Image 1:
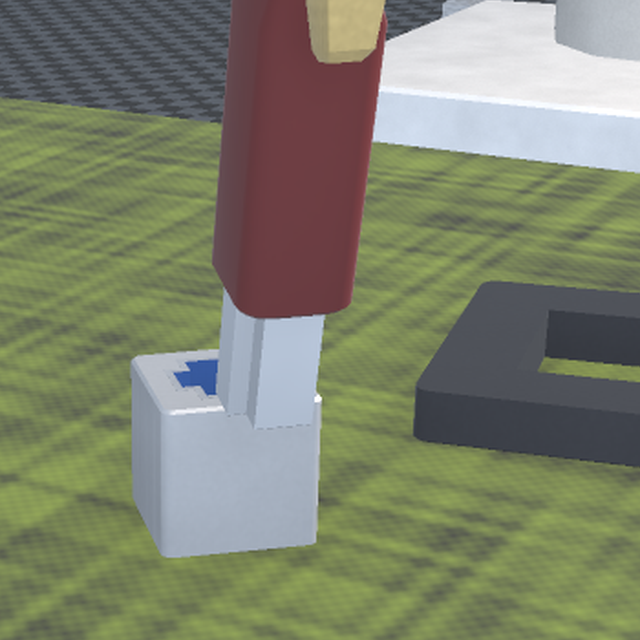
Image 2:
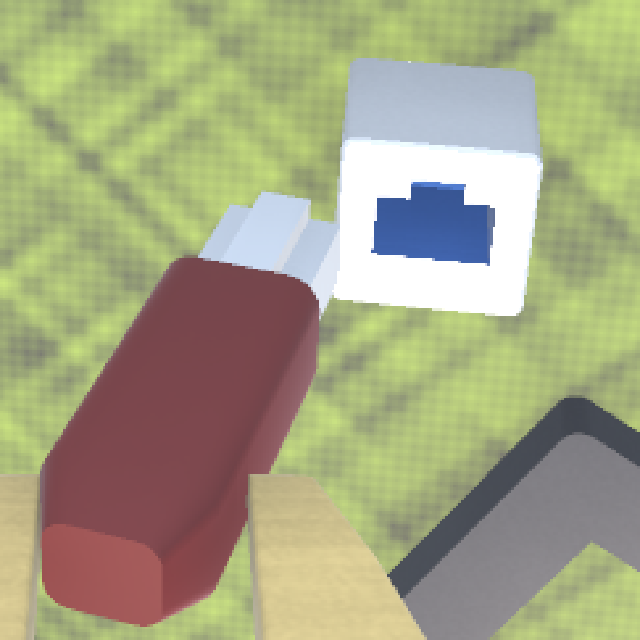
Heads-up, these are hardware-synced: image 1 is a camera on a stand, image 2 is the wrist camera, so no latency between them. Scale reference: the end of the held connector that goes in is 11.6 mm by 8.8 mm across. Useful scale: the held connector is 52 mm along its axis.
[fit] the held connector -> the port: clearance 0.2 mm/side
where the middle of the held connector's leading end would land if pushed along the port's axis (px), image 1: (267, 419)
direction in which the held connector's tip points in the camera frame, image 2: [0.34, -0.42, 0.84]
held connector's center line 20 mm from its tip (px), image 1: (284, 243)
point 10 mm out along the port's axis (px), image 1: (224, 296)
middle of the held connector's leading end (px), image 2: (285, 240)
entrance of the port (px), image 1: (223, 376)

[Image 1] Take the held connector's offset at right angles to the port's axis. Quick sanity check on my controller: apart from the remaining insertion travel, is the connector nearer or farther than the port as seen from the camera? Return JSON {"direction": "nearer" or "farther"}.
{"direction": "nearer"}
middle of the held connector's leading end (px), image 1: (268, 400)
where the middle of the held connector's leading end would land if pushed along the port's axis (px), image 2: (286, 229)
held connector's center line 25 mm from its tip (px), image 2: (209, 379)
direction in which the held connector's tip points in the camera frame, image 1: [0.00, 0.80, 0.60]

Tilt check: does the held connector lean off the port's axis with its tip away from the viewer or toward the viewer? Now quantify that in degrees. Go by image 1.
away, 11°

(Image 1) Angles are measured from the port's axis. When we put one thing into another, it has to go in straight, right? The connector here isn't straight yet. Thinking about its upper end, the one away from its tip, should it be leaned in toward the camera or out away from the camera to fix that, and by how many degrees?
Out away from the camera, 11 degrees.

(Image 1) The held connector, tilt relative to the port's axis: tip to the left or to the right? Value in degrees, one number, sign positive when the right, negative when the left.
-4

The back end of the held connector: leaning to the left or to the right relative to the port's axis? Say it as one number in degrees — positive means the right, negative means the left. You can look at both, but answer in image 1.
4
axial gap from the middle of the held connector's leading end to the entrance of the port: 2.3 mm
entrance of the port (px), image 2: (433, 230)

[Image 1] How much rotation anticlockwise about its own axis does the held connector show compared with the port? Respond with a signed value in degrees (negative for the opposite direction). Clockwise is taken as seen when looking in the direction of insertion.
2
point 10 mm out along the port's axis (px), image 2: (433, 283)
